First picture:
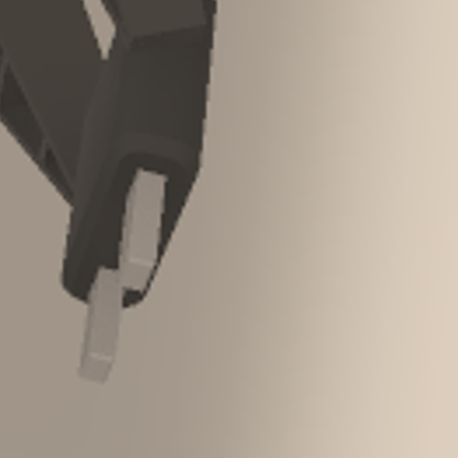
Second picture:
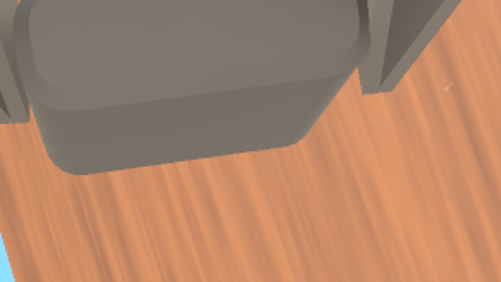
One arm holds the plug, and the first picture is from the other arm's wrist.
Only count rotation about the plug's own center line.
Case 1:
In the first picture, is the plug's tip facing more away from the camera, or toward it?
toward
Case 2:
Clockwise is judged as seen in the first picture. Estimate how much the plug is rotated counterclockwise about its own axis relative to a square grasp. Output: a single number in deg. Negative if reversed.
-4
